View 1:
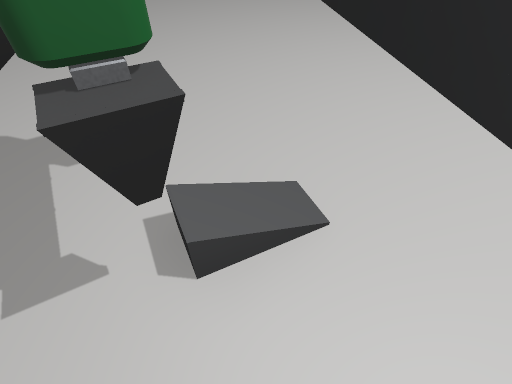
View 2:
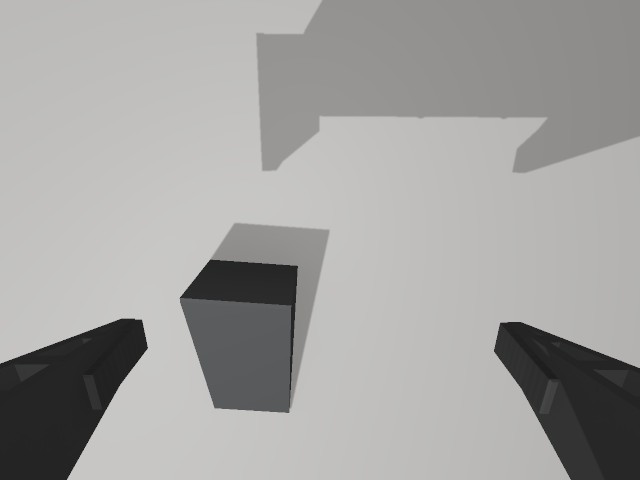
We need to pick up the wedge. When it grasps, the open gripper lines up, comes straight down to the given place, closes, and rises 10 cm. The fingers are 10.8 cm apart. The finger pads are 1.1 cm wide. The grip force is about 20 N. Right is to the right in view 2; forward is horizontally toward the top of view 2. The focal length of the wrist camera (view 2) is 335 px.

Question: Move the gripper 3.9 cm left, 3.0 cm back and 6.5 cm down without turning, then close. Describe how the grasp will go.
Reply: It's held firmly, and lifts cleanly.

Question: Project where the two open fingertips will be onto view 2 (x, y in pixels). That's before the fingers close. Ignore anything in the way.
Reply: [144, 306] and [350, 308]

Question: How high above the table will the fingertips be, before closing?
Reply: 1.6 cm
